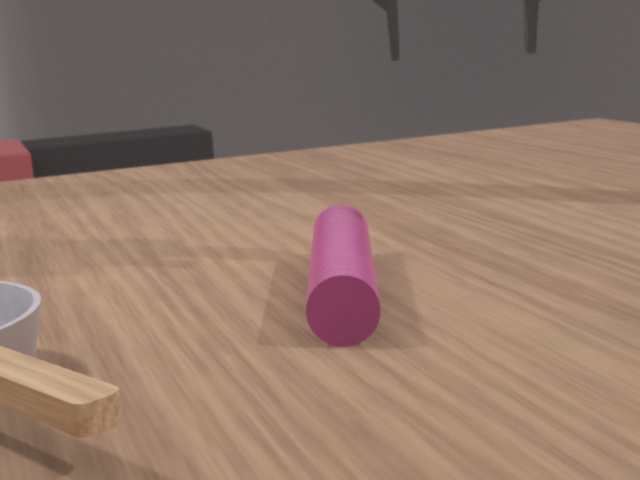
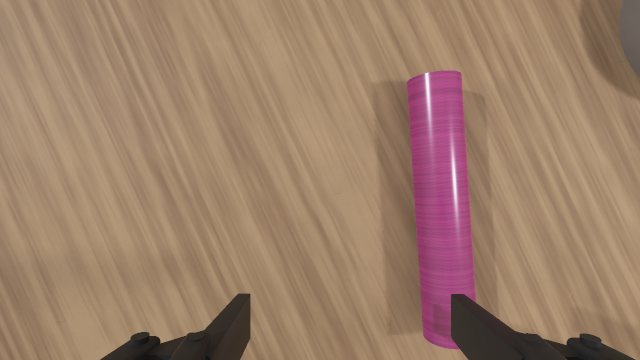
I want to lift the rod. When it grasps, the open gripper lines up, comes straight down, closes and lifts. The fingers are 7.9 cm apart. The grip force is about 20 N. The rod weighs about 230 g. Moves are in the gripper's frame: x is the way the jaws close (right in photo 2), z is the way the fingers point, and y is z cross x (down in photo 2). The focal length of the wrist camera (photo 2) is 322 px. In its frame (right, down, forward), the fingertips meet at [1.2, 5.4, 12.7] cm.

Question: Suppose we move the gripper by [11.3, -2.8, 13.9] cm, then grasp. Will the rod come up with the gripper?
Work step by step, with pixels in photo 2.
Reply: Open fingertips: [426, 210] and [523, 209]
Their height above the table: 0.6 cm
Way in: a finger hits the rod at [440, 202].
Answer: No.

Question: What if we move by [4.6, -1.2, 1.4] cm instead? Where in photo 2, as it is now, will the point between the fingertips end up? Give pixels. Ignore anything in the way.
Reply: [454, 275]
